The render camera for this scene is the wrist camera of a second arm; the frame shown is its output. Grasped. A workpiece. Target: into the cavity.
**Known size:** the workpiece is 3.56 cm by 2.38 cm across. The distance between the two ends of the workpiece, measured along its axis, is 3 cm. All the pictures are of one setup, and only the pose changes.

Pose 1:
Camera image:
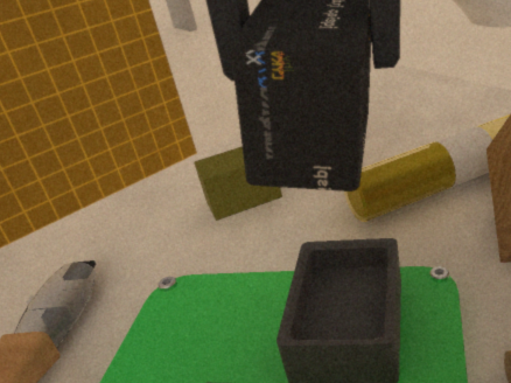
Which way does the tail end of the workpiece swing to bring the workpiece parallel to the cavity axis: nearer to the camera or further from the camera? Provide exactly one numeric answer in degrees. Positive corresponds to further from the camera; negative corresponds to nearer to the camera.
5
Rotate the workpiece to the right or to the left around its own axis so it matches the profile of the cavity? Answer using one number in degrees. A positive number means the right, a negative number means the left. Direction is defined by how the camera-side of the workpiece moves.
0
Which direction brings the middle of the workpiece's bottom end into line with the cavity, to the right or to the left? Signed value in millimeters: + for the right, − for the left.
1
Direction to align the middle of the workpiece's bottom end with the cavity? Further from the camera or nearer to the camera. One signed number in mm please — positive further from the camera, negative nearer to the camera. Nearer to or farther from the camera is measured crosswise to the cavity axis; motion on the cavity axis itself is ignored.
3
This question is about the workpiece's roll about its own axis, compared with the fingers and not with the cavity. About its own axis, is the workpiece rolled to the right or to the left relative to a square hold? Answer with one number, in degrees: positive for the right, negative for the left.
-6
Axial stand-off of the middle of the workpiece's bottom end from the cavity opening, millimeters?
47 mm

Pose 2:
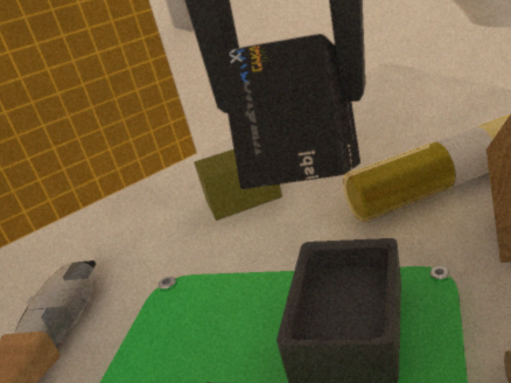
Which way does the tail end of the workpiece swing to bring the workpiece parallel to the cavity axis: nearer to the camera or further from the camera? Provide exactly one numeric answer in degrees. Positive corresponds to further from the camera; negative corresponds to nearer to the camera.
-27
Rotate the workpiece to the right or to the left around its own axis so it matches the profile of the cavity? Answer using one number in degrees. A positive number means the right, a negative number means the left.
-2
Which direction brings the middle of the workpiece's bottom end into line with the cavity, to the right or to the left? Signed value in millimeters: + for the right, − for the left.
4
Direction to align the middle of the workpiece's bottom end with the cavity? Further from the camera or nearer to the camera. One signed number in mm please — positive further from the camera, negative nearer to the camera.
-1
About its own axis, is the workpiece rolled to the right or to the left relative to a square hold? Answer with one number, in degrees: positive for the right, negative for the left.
-1
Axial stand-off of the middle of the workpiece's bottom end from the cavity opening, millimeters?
37 mm

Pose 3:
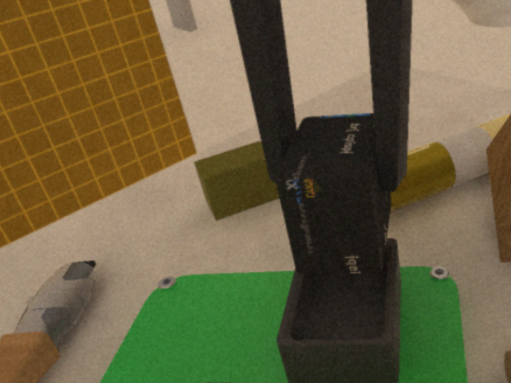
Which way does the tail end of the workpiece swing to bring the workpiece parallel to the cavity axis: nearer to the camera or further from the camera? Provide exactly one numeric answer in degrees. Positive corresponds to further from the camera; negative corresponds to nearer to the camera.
-1
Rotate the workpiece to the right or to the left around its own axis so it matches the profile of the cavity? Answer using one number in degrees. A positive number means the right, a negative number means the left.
2
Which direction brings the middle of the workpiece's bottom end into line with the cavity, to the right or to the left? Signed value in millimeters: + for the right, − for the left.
-4
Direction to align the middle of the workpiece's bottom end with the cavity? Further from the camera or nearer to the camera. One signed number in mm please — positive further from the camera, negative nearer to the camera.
-12
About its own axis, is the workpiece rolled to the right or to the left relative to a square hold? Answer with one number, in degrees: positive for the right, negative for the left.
10
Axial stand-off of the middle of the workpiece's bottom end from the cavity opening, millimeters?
9 mm

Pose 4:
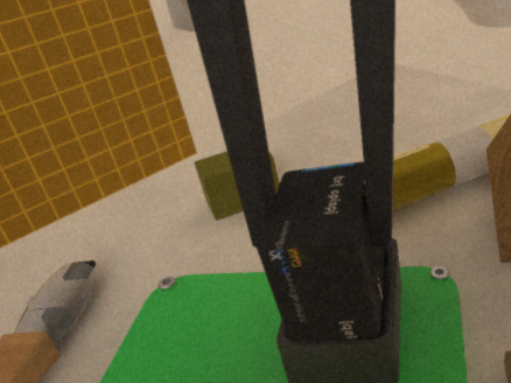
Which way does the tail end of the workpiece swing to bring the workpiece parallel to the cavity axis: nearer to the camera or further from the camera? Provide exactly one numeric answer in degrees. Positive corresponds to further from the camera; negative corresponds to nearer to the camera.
-2
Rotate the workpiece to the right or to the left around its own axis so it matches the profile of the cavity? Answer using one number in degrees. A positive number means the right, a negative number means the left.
-1
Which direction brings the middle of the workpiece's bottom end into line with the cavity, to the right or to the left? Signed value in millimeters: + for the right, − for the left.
1
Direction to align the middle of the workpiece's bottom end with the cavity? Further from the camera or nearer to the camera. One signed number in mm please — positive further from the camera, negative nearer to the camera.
3
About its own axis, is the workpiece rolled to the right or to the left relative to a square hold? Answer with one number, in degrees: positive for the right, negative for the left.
0
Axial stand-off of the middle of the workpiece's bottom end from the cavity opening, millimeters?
1 mm

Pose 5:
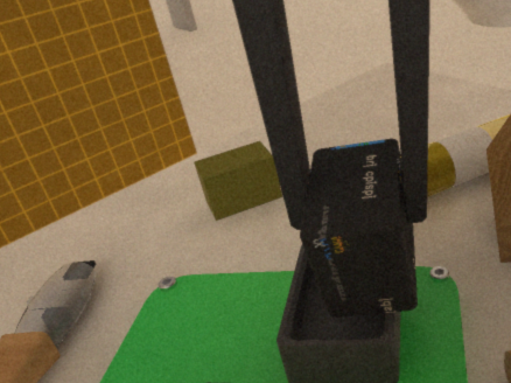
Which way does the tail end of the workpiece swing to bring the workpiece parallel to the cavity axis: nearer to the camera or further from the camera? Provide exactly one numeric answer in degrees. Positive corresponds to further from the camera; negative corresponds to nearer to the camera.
6
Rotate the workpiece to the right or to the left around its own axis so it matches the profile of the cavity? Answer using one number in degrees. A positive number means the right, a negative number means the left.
-1
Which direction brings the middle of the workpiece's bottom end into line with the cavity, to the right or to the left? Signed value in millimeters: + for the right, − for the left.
-10
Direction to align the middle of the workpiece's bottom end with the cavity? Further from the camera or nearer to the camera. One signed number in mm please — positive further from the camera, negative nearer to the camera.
-4
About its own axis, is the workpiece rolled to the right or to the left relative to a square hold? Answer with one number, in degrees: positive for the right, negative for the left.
0
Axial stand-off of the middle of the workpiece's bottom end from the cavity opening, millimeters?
3 mm

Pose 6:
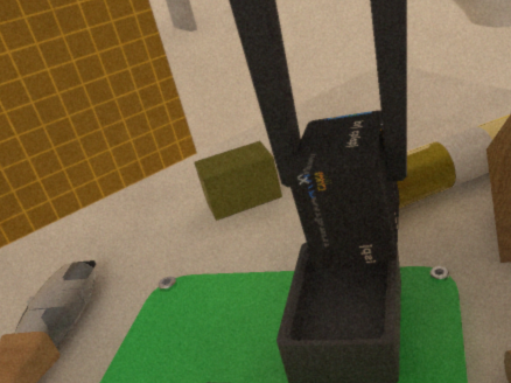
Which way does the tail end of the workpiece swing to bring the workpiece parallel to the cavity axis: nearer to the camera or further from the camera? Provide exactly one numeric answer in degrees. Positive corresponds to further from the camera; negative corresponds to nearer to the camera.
-4
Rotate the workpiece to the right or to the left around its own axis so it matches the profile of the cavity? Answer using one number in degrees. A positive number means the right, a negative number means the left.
0
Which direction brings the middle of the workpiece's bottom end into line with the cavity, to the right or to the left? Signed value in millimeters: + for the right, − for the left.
-8
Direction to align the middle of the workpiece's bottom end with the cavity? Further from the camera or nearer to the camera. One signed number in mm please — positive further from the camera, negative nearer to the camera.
-17
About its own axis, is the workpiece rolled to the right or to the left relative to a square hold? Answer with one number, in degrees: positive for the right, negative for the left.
0
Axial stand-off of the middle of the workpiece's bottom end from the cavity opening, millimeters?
6 mm

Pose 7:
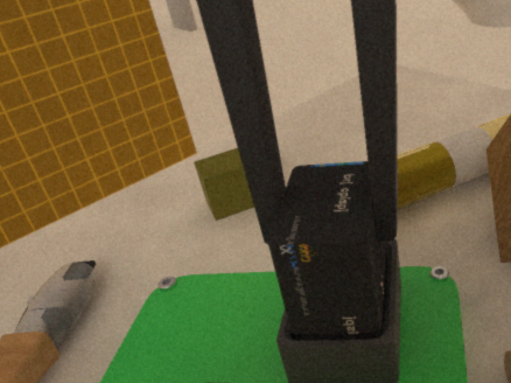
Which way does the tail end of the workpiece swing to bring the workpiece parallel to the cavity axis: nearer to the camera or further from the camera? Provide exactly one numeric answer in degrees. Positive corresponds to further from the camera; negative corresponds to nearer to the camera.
0
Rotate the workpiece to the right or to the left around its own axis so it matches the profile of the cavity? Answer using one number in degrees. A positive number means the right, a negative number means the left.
0
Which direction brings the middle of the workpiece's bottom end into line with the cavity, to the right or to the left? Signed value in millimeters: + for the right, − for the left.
0
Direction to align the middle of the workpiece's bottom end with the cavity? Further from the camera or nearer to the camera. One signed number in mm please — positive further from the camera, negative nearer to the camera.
0
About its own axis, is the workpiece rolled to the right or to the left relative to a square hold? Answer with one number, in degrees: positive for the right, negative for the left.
0
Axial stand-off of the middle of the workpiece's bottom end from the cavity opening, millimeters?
0 mm

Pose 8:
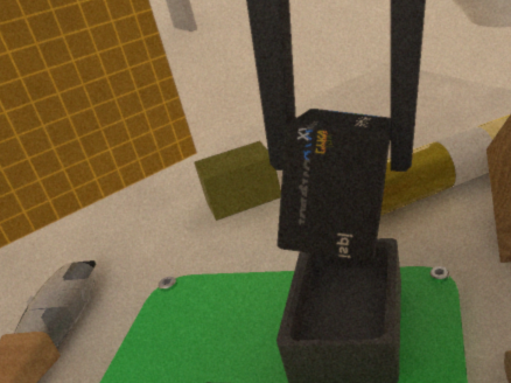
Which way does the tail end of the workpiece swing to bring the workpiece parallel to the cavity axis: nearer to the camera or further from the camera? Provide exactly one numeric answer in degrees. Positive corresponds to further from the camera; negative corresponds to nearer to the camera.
-16
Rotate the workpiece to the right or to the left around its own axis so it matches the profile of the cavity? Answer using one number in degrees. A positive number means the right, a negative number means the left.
0
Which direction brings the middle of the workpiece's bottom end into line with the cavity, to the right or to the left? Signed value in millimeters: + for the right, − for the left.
0
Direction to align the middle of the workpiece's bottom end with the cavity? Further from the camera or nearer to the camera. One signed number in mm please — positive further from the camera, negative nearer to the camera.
-2
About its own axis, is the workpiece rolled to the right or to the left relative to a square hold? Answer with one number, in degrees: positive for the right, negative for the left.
1
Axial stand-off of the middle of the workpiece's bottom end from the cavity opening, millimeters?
18 mm
